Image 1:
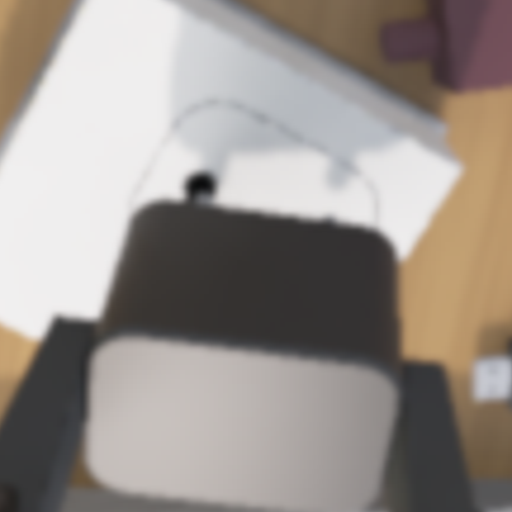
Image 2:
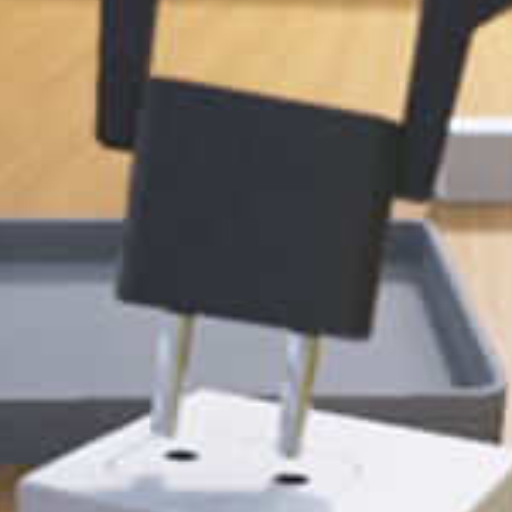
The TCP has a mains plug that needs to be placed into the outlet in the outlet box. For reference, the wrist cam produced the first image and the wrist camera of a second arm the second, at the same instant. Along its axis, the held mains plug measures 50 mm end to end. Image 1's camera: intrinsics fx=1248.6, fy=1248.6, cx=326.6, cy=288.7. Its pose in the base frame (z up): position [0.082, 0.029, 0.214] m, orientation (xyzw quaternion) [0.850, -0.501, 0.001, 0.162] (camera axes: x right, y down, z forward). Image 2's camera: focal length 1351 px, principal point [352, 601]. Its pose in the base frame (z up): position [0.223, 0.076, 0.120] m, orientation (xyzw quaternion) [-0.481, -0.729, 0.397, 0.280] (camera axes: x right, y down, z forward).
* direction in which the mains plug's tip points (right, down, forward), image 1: [0.03, -0.57, 0.82]
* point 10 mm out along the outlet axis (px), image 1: [257, 238]
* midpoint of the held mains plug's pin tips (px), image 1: [267, 215]
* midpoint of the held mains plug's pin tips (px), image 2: [225, 447]
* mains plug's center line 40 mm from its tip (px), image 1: [245, 381]
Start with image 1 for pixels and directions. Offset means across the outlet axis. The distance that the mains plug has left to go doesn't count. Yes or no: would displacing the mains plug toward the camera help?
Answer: No
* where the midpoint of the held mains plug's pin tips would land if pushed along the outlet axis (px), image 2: [224, 470]
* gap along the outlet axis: 4 mm
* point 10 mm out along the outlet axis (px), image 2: [238, 404]
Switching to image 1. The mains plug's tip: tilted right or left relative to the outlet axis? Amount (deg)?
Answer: right, 9 deg
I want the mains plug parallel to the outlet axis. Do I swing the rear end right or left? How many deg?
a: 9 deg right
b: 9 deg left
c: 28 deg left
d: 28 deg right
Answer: a
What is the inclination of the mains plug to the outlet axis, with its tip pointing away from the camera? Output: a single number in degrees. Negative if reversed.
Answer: -11
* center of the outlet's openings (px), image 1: [254, 216]
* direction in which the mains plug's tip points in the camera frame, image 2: [-0.16, 0.97, 0.20]
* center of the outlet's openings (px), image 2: [236, 467]
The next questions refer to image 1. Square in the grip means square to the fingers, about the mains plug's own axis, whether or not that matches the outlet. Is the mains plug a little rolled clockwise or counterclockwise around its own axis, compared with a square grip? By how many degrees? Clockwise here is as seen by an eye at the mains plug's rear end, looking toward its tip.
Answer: 0 deg
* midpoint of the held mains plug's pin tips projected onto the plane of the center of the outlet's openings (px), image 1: [266, 207]
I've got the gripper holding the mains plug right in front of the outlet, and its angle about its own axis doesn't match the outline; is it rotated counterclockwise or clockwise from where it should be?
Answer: It's rotated 24° counterclockwise from where it should be.
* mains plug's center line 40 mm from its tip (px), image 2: [265, 176]
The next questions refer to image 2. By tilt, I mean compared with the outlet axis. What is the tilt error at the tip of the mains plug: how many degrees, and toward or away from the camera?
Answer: 13° toward the camera
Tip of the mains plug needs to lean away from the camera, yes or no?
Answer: Yes
